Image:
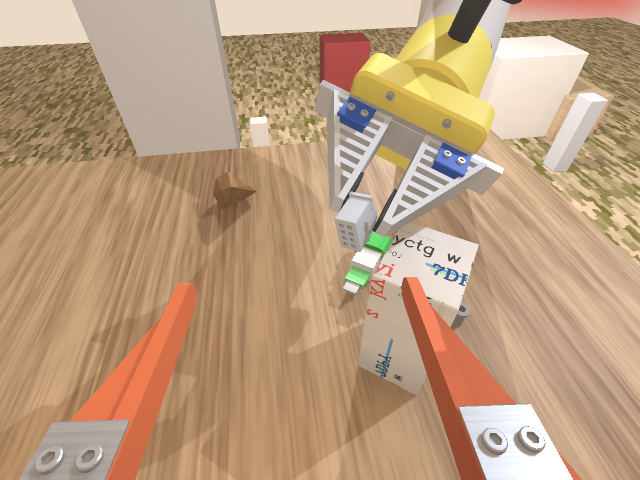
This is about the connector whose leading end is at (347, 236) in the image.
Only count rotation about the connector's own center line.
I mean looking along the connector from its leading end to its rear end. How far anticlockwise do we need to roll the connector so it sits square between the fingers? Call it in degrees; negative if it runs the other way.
-26

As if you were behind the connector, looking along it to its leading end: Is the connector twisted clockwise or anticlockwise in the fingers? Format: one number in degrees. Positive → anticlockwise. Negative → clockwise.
-26
